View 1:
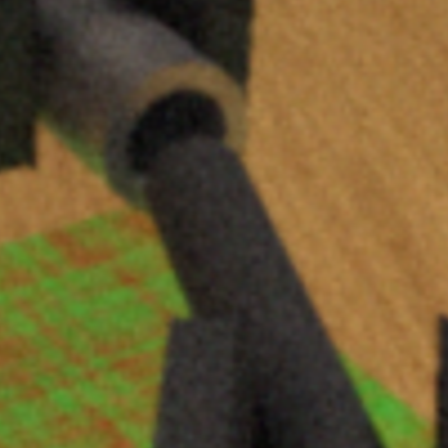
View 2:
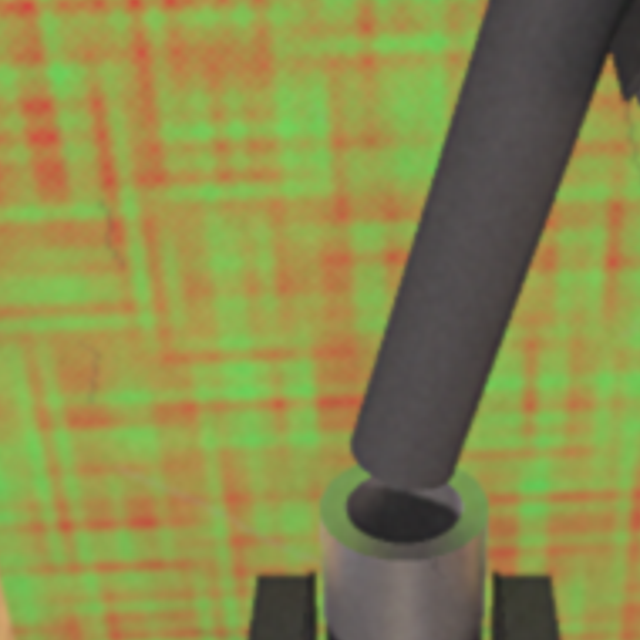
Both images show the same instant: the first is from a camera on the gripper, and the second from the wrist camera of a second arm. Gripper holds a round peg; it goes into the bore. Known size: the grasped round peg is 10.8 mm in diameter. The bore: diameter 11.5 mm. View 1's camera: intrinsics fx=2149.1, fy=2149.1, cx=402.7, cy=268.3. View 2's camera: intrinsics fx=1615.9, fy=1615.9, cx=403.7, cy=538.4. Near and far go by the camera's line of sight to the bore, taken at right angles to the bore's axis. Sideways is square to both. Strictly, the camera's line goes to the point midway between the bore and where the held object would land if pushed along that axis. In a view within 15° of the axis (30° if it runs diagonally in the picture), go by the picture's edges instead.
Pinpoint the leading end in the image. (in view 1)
(195, 185)
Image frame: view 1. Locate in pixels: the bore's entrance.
(177, 140)
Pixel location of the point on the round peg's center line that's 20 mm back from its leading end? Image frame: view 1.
(238, 281)
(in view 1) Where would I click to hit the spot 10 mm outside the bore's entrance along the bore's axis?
(223, 178)
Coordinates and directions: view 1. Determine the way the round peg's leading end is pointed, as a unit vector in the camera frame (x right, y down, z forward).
[-0.28, -0.48, 0.83]
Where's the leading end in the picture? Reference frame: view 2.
(402, 455)
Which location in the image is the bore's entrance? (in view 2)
(404, 506)
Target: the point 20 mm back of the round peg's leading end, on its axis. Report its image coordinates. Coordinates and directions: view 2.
(461, 284)
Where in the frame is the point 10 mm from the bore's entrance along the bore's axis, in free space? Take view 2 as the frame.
(404, 422)
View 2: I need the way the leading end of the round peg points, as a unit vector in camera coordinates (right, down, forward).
[-0.27, 0.75, 0.61]
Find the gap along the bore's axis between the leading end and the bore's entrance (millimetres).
3
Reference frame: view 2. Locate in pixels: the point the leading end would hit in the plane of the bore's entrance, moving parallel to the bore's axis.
(402, 483)
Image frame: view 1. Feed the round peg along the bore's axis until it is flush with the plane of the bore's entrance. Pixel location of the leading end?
(180, 172)
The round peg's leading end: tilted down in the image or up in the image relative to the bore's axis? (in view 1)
up
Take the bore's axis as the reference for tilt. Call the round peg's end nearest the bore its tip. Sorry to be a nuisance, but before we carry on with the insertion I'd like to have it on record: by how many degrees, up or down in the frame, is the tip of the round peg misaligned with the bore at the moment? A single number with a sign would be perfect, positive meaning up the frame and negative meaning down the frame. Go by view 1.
+11.9°
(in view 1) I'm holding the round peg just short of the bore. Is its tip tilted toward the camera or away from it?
Away from the camera.
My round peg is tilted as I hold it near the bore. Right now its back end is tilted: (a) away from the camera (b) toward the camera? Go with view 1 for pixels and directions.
b
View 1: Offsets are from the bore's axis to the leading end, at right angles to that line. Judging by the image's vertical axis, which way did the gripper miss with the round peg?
Down
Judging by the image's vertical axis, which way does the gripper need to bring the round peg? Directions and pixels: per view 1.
Up
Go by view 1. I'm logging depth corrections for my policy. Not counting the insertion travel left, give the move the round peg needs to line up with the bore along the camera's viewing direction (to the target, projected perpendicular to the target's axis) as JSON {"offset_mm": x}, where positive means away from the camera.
{"offset_mm": -3}
